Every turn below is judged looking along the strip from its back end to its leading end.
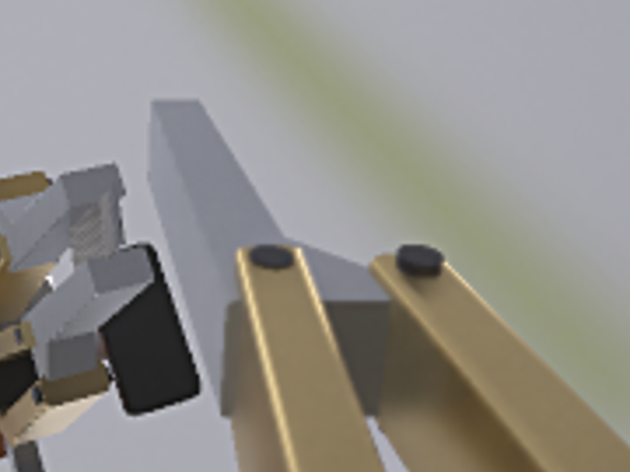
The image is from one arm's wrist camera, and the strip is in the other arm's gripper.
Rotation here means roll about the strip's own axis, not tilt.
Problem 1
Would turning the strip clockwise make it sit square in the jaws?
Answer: Yes

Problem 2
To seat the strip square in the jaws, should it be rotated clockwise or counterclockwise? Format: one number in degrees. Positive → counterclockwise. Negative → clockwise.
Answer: -10
